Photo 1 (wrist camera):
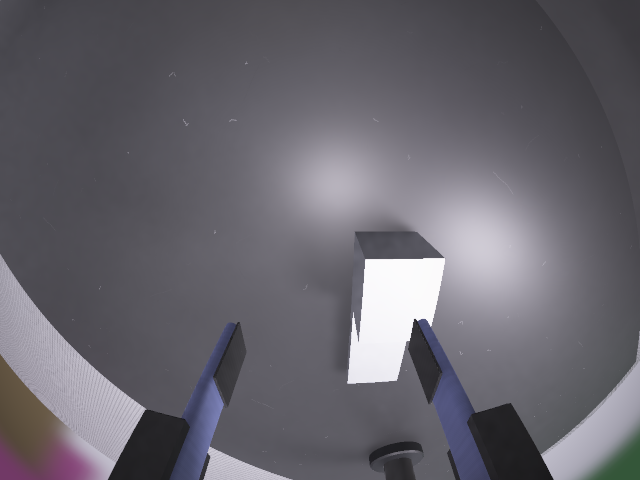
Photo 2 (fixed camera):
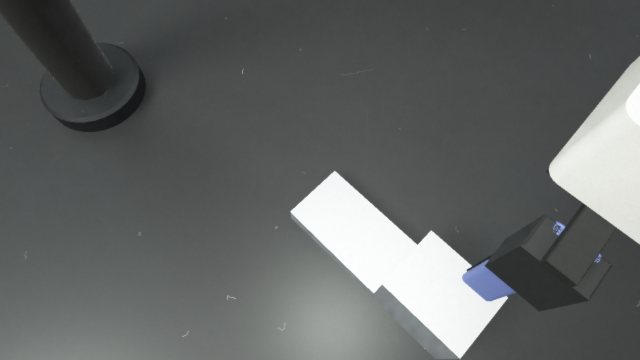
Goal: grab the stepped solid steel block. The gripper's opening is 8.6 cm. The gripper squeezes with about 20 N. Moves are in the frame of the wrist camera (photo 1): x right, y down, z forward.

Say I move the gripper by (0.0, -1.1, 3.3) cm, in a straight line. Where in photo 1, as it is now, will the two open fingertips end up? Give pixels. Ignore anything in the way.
(257, 303) and (395, 300)

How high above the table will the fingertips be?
6.4 cm

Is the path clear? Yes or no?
Yes
